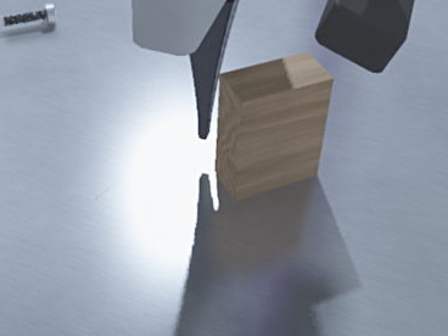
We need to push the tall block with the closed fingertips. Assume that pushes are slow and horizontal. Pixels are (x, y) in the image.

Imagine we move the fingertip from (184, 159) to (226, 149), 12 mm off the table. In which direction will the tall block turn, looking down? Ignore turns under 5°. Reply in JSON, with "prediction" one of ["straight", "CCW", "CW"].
{"prediction": "CW"}
